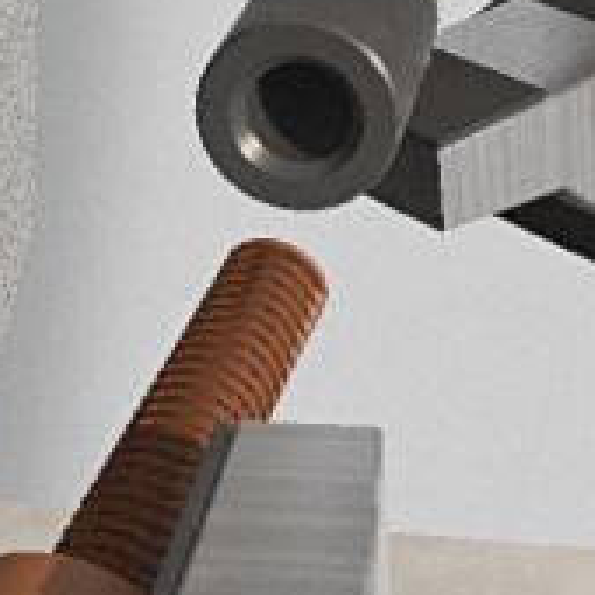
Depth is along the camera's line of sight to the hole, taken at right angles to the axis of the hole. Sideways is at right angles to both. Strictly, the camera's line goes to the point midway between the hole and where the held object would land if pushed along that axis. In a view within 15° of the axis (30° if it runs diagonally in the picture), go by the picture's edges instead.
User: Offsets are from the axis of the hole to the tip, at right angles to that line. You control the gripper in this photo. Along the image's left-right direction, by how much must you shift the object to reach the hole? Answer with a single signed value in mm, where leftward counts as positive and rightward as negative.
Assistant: +3.8 mm

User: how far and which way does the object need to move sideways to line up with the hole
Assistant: 3.8 mm left

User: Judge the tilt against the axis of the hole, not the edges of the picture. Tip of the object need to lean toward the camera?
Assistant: No

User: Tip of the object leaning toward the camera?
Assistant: Yes

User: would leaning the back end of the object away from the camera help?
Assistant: no

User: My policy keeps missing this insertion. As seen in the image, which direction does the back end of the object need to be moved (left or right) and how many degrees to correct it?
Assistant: Right, 3 degrees

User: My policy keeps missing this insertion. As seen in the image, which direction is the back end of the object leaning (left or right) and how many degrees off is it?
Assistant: Left, 3 degrees

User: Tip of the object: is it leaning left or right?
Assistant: Right.
